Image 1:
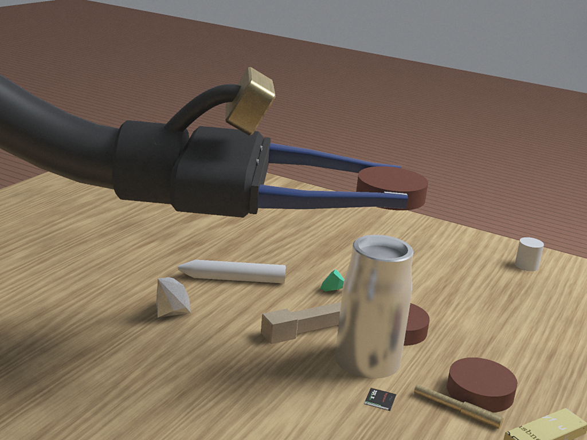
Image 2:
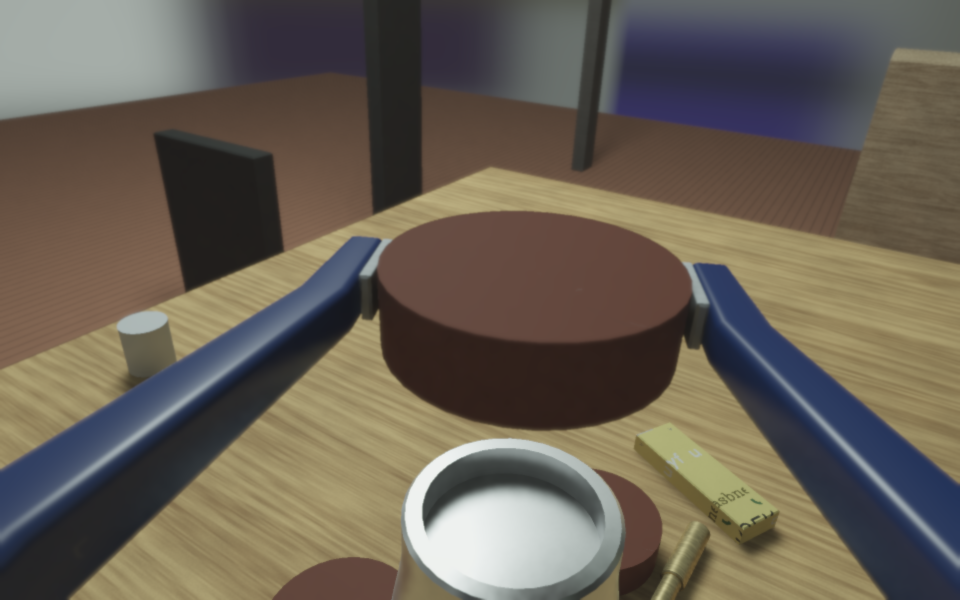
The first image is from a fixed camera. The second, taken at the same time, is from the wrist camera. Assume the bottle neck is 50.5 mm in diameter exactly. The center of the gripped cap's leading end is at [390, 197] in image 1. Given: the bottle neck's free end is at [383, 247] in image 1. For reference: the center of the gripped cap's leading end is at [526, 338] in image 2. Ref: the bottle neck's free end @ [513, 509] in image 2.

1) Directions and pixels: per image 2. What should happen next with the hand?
It's lined up and straight, so push it straight on.

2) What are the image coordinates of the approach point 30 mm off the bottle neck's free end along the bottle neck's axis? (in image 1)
[387, 213]

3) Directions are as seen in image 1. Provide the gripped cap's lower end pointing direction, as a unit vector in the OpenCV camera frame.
[-0.08, 0.92, 0.39]

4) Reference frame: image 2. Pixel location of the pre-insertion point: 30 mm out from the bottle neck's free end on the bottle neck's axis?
[521, 401]

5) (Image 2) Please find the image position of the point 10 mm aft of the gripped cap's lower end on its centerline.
[530, 292]

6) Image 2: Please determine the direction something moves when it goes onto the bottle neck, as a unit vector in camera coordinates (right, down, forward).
[-0.04, 0.89, 0.46]

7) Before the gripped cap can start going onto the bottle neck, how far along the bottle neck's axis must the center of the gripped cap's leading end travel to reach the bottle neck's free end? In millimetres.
45 mm

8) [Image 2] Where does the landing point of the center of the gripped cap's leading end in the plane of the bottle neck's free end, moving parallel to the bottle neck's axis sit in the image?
[513, 508]

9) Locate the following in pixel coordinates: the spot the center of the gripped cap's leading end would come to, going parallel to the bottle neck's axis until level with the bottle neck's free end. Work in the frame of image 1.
[383, 247]

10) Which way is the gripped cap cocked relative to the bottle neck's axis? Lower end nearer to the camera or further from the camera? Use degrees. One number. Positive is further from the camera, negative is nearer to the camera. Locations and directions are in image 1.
0

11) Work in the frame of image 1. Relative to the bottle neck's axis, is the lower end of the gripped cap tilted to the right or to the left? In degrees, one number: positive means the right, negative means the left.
0
